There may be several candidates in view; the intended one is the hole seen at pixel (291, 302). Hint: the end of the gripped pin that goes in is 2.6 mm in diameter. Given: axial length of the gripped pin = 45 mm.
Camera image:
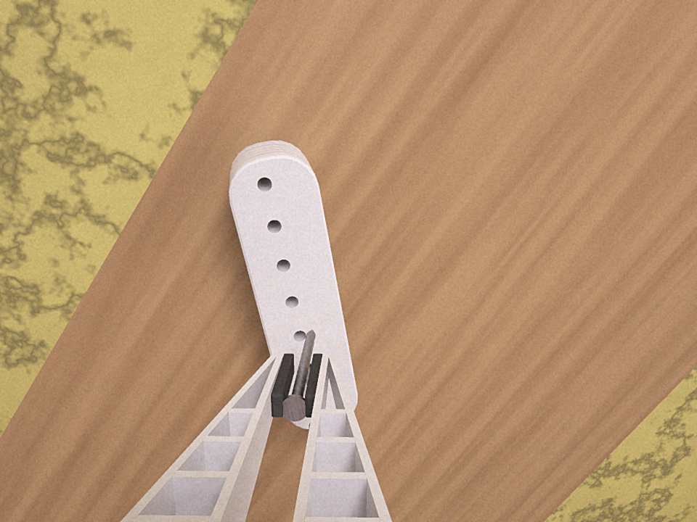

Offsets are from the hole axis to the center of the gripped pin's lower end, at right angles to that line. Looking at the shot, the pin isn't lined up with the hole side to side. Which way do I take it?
Left
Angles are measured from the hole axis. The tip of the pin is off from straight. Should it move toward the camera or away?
toward
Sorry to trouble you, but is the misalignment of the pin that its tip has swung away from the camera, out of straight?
Yes
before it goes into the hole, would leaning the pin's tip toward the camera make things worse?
no
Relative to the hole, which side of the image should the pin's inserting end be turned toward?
Left
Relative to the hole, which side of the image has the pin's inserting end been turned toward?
Right
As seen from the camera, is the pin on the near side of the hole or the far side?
far
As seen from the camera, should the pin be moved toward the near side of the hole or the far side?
near
